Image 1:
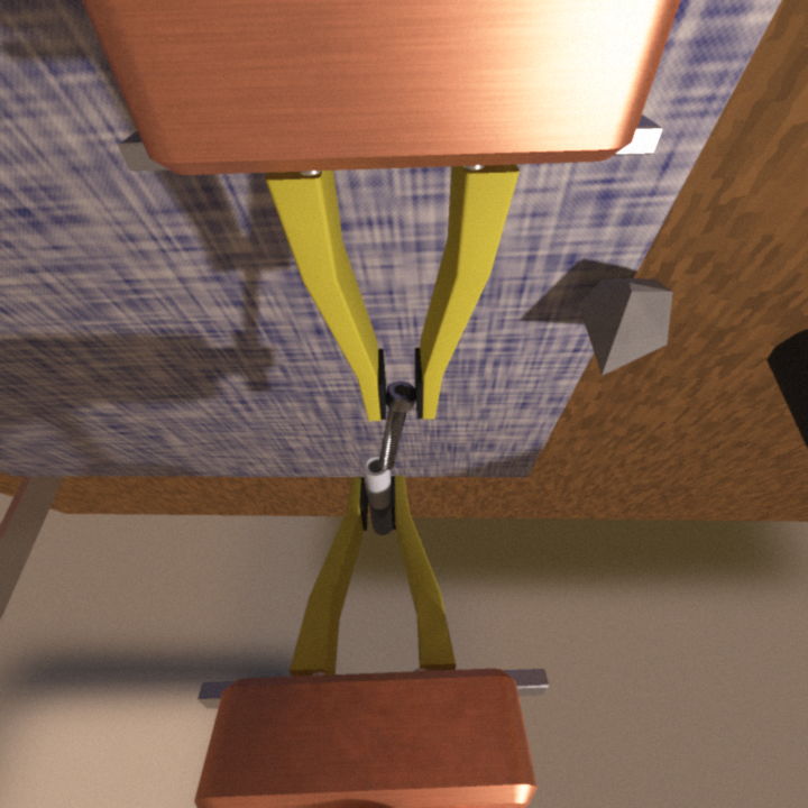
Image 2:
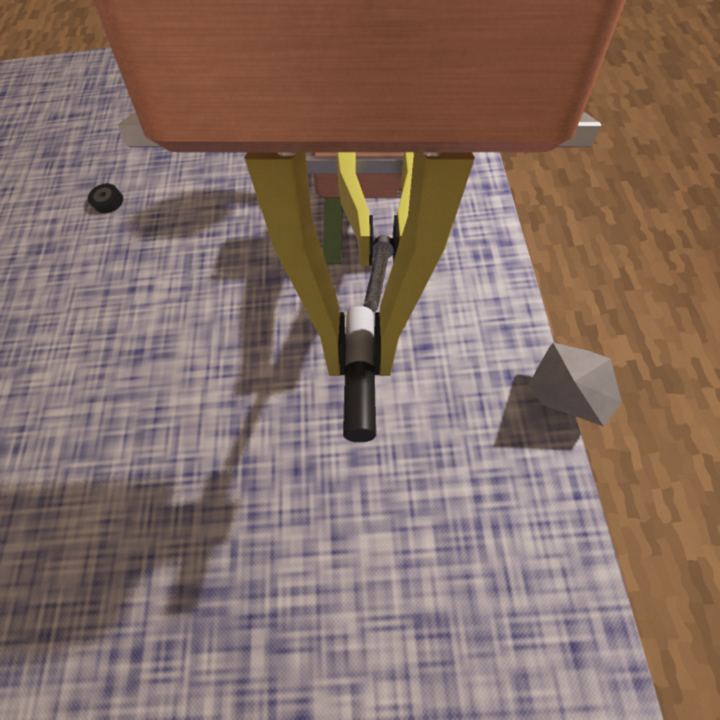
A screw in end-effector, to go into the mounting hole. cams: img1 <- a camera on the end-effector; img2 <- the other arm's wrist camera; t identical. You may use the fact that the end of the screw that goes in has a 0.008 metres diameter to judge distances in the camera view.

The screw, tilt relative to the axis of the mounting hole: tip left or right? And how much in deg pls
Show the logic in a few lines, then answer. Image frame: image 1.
Tip at x=386, y=464
50 mm back along its center line: x=401, y=393
If it were straight, that would be at x=380, y=393
The difference has a component of 21.2 px right
At about 2.46 px/mm, that's 21.2 / 2.46 = 8.6 mm
Its tail end leans asin(8.6 / 50) = 10° that way, so its tip points left
So: left, 10 degrees

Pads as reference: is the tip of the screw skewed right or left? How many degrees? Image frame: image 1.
left, 10 degrees

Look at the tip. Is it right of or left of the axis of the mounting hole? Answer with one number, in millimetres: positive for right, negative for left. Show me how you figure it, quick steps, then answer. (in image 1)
Tip at x=386, y=464, mounting hole at x=375, y=464
Gap along the axis ≈ 3.3 mm
Pushed straight in, it lands at x=386, y=467
Its miss has a component of 10.5 px right
Scale that way ≈ 2.0 px/mm
Offset = 10.5 / 2.0 = 5.2 mm
So: +5.2

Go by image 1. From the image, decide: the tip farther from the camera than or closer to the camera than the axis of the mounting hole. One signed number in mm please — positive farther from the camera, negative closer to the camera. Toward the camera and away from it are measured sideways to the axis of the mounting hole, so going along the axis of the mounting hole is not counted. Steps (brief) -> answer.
Image 1: tip at x=386, y=464, mounting hole at x=375, y=464
Image 2: tip at x=370, y=307, mounting hole at x=359, y=315
Let g be the gap along the axis, d the offset away from image 1's camera, and s the offset to the right in image 1
s ≈ 5.2 mm
In image 1 it looks -0.3 mm out along the axis: 0.57 g + 0.82 d - 0.02 s = -0.3
In image 2 it looks 3.8 mm out along the axis: 0.74 g - 0.67 d - 0.06 s = 3.8
Solving: g = 3.3 mm, d = -2.5 mm
So: -2.5
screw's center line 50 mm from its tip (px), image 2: x=384, y=245
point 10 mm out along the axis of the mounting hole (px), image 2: x=359, y=300
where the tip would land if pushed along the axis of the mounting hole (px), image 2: x=370, y=312

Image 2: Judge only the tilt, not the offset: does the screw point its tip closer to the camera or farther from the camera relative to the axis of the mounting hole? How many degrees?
closer, 1 degree
